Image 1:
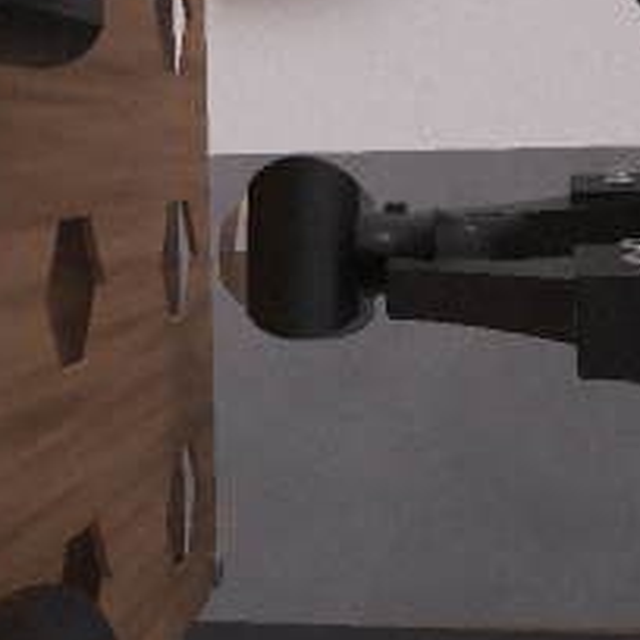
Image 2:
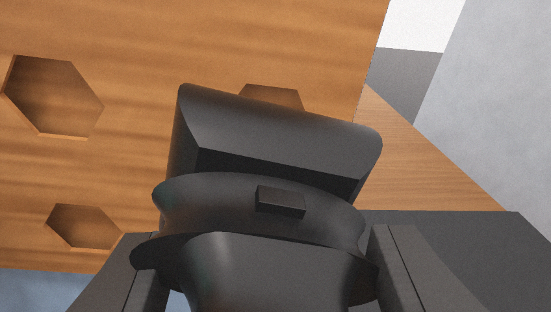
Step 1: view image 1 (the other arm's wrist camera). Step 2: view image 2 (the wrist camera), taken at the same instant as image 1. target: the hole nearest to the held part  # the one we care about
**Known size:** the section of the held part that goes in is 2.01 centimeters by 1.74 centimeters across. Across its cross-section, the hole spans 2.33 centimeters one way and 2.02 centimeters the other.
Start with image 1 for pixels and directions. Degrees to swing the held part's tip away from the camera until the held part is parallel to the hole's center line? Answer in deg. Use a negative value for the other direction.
+2
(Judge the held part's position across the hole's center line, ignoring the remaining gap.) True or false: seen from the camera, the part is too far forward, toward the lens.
True
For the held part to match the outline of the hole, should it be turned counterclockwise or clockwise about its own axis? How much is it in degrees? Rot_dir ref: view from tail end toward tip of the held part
Counterclockwise, 8°
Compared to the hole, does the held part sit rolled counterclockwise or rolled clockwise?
Clockwise
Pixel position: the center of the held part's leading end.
[225, 253]
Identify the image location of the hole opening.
[180, 259]
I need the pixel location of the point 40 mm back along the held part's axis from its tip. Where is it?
[466, 253]
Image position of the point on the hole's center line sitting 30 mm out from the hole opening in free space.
[353, 260]
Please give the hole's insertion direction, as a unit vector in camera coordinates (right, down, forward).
[-0.97, 0.02, 0.25]
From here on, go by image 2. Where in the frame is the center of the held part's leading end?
[260, 138]
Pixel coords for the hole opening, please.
[266, 125]
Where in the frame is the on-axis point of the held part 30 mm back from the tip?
[266, 241]
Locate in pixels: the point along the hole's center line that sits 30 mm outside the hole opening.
[267, 209]
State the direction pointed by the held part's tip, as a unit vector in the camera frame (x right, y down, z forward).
[-0.06, -0.56, 0.82]
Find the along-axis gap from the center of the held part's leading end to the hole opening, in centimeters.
0.84 cm
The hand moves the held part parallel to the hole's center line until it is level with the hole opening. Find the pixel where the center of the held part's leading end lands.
[260, 120]
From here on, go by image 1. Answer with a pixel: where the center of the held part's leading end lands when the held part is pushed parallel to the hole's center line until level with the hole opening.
[177, 253]
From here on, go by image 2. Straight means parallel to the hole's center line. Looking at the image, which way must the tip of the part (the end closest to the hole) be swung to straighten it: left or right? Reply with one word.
right
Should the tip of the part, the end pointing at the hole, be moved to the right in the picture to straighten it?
Yes
